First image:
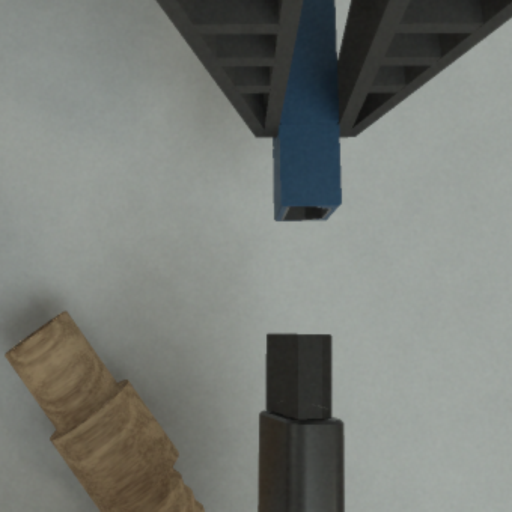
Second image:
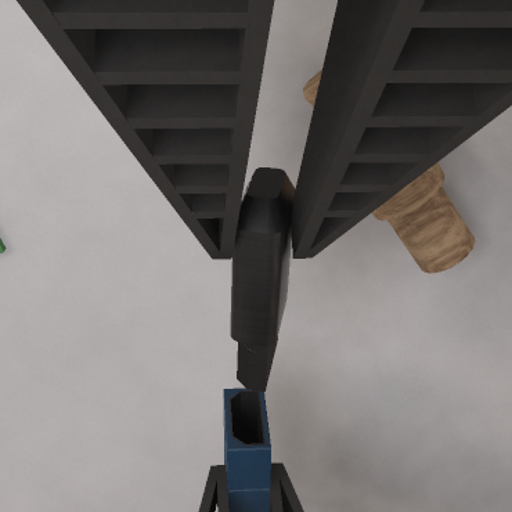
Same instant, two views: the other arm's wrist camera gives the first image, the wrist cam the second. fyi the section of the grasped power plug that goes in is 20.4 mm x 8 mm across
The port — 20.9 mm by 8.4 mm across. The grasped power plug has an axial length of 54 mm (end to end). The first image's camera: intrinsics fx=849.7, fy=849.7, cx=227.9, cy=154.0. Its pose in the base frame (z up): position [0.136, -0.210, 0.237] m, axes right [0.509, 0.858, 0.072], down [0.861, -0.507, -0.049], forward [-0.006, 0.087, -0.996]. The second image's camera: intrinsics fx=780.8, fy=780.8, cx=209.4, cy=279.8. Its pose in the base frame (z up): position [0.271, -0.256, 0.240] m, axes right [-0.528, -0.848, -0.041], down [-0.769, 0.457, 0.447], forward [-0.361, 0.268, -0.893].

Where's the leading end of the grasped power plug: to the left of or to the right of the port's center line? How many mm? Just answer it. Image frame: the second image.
Right, 2.7 mm

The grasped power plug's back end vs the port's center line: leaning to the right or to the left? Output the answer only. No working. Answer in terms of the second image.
Right

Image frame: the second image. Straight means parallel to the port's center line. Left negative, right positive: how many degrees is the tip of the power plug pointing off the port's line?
-2°

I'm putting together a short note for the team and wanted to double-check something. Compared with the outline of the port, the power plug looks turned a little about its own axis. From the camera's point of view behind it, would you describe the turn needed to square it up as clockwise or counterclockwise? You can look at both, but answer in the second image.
Counterclockwise

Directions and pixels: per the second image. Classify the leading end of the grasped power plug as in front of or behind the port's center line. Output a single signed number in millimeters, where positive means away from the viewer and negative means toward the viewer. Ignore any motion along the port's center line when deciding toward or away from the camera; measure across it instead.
-5.4

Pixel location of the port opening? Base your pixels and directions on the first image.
(305, 213)

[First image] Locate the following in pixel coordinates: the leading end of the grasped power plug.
(300, 334)

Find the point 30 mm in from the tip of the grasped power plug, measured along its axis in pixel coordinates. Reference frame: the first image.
(299, 491)

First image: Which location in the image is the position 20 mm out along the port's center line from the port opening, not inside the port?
(308, 308)

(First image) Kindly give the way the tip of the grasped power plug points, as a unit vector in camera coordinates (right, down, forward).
[0.02, -0.98, 0.21]

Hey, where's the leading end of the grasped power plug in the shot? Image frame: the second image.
(256, 363)

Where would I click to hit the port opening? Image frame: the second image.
(246, 416)

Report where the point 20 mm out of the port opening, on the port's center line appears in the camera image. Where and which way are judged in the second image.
(246, 364)

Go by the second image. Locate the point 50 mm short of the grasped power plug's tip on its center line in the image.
(265, 197)

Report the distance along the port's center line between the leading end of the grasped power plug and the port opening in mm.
25.2 mm

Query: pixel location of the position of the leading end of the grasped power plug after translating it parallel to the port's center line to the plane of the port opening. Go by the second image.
(255, 431)

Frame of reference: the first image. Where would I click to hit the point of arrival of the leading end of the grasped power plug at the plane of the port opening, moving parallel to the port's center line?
(297, 210)

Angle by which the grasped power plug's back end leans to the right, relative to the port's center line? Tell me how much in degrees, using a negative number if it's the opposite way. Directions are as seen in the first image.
-2

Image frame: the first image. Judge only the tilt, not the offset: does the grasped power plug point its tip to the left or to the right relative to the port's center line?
Right

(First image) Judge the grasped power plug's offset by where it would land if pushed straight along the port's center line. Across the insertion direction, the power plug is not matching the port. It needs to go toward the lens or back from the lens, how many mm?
Back from the lens, 5.8 mm.

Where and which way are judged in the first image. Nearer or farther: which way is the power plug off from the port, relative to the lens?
Nearer
